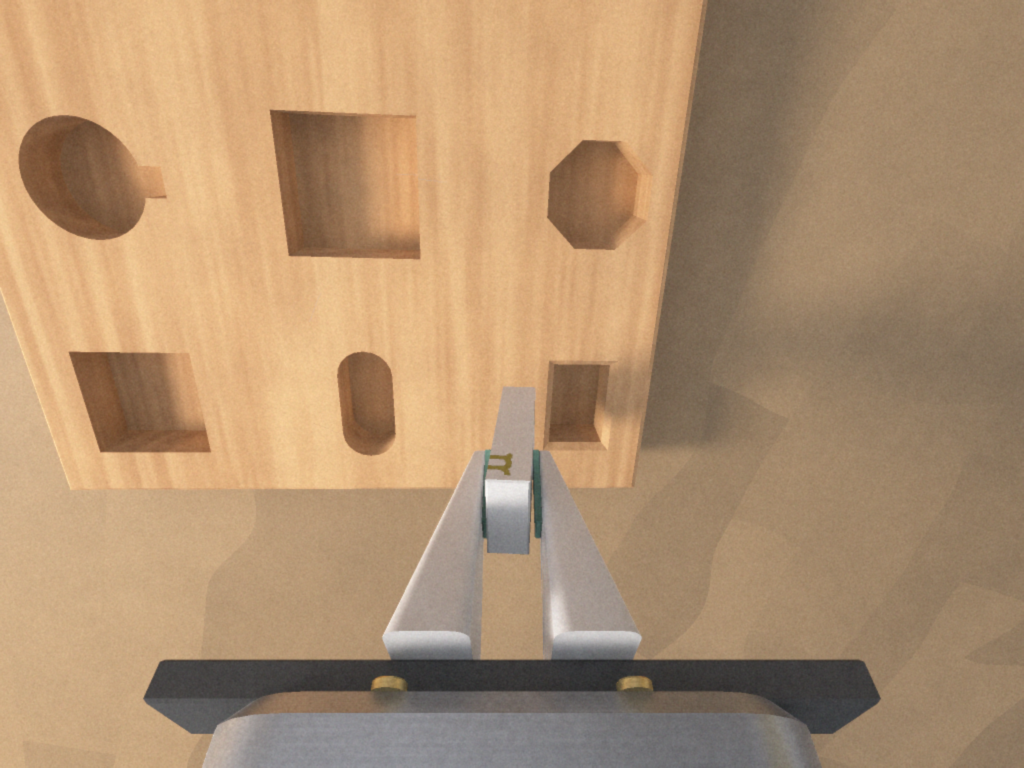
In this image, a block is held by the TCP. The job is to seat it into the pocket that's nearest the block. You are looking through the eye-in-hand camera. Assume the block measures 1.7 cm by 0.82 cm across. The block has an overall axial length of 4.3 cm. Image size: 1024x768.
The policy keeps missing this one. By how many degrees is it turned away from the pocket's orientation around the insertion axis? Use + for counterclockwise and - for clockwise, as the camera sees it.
2°
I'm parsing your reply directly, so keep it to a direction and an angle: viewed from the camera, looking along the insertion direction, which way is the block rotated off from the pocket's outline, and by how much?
counterclockwise 2°
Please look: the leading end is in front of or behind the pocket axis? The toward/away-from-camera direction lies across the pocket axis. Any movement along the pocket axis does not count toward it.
in front
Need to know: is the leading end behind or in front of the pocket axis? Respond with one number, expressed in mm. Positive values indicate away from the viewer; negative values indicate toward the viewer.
-6
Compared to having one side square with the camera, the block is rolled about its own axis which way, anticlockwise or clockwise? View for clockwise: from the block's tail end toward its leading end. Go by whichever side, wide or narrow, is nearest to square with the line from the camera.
anticlockwise
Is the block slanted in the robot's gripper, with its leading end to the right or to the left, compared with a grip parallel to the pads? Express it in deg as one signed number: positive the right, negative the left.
+4
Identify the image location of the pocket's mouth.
(579, 407)
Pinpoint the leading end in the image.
(519, 416)
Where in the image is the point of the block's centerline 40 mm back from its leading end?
(508, 510)
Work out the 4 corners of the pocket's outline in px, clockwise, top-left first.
(555, 366), (611, 367), (602, 445), (549, 444)
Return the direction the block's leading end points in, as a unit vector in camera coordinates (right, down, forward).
[0.06, -0.40, 0.91]
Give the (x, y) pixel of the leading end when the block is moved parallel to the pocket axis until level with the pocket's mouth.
(517, 402)
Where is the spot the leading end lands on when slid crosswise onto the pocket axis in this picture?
(584, 420)
